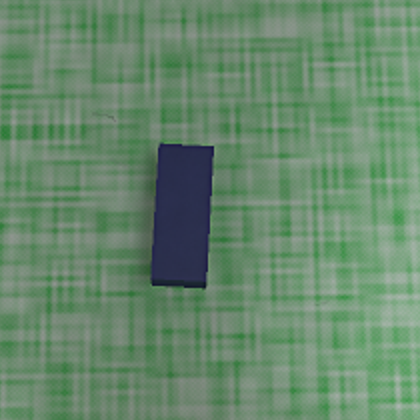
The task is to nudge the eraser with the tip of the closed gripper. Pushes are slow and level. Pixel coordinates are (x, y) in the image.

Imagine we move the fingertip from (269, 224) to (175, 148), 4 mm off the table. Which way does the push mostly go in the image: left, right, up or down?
left

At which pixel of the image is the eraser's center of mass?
(182, 216)

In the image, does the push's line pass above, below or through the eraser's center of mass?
Above it

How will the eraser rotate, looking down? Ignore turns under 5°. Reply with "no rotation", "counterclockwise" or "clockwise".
counterclockwise
